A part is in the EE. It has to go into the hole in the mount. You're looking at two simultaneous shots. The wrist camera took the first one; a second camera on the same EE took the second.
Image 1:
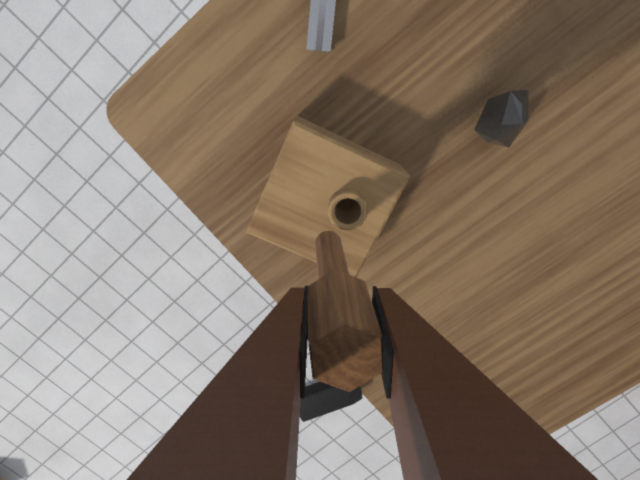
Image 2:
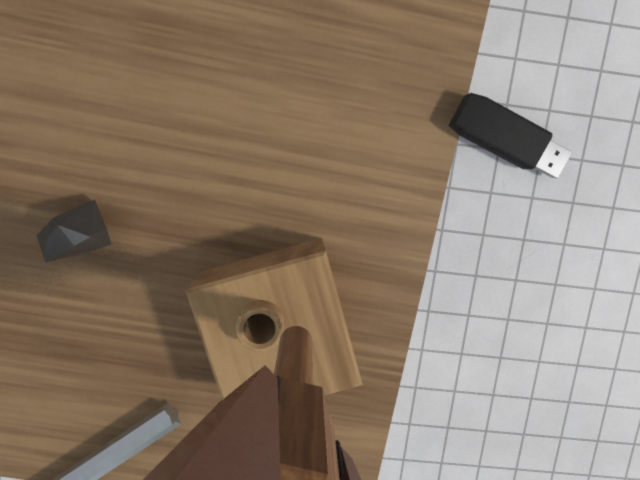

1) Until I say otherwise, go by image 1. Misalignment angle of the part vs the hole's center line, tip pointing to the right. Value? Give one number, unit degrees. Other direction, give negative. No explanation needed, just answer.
-2.3

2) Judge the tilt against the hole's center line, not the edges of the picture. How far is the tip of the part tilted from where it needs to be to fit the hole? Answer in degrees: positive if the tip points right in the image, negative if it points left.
-2.3°
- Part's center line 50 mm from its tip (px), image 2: (290, 418)
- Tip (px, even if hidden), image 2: (296, 340)
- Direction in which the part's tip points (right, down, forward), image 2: [-0.03, -0.13, 0.99]
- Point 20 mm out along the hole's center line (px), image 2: (253, 353)

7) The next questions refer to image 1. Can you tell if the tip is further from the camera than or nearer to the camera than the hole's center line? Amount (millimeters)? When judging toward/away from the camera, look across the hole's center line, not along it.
Further, 8.8 mm
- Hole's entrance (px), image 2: (259, 330)
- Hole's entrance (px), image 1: (348, 212)
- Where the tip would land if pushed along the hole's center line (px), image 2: (296, 329)
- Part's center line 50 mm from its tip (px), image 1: (337, 299)
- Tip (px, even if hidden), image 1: (328, 242)
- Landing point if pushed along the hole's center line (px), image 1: (327, 234)

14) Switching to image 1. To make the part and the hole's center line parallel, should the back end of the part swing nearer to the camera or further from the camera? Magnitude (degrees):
Nearer, 1.0 deg

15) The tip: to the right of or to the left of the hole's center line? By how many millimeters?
Left, 9.6 mm

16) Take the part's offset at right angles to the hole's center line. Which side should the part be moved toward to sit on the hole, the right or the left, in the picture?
right
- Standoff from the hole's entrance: 9.7 mm
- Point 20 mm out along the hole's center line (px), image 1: (350, 226)

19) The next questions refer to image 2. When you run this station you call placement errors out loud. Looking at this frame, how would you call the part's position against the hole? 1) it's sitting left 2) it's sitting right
2

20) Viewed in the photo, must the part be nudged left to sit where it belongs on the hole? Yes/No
Yes

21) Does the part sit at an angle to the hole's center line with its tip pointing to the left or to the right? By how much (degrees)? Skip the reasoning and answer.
Right, 1.3 deg

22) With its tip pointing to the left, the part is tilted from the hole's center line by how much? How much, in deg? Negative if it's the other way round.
-1.3
